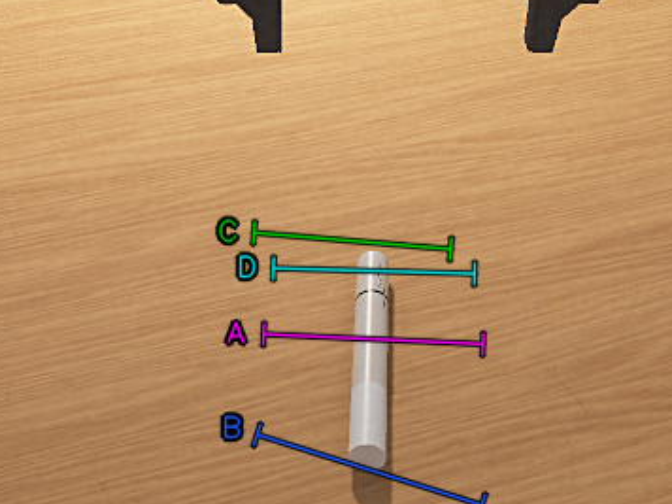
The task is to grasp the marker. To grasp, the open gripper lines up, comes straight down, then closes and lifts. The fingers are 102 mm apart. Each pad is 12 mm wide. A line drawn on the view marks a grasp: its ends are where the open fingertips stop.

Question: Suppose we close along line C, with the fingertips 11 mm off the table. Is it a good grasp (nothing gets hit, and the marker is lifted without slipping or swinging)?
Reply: No.
